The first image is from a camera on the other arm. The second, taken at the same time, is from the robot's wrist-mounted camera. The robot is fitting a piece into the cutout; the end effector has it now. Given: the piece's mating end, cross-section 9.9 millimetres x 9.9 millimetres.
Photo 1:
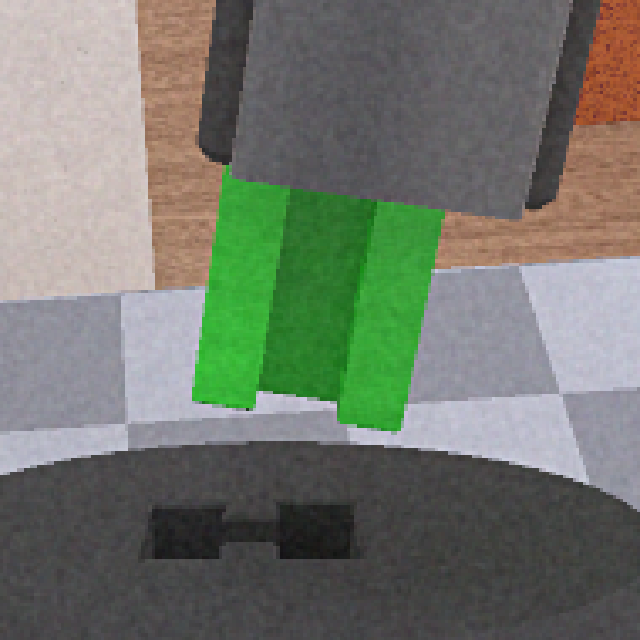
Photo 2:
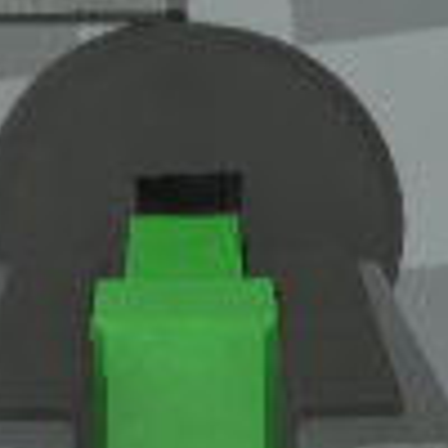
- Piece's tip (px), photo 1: (296, 385)
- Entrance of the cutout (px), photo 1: (250, 528)
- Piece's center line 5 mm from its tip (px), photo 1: (313, 287)
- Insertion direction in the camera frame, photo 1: [0.02, 0.95, 0.31]
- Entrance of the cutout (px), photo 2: (191, 228)
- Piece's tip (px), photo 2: (184, 265)
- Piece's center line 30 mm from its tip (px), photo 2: (185, 388)
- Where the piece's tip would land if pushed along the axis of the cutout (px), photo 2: (173, 251)
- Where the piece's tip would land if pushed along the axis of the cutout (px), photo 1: (296, 538)
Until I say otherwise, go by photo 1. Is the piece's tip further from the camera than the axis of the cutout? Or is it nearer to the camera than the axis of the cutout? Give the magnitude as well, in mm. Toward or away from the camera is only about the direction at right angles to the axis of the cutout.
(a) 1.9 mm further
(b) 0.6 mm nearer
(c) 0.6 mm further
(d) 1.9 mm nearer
d
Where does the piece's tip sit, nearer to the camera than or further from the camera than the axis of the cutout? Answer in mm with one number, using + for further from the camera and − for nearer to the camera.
-1.9
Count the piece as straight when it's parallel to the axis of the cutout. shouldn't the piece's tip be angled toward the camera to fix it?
yes
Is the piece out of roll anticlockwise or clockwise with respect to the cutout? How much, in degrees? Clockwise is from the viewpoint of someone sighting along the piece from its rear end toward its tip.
Clockwise, 1°
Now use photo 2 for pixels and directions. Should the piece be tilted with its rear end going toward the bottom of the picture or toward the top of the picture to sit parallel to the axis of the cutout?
Up
